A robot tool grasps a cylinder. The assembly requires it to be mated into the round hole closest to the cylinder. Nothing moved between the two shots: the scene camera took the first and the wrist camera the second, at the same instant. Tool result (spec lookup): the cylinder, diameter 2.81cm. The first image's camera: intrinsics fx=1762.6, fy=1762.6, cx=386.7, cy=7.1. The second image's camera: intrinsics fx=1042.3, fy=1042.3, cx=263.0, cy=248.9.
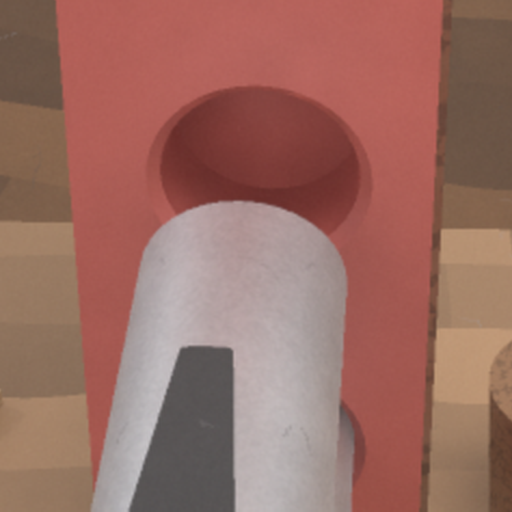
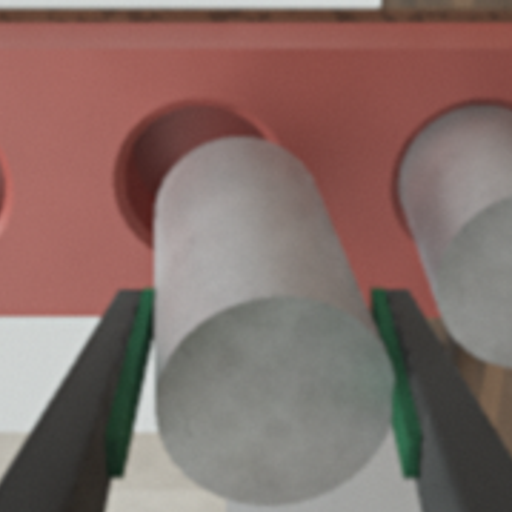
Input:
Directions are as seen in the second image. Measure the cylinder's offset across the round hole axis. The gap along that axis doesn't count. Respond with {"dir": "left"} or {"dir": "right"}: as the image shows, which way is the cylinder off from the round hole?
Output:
{"dir": "right"}
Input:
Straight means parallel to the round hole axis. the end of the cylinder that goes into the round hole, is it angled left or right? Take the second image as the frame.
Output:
left
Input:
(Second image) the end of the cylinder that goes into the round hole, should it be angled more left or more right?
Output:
right
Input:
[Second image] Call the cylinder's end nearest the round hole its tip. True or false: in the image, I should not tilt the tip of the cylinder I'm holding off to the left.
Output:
True
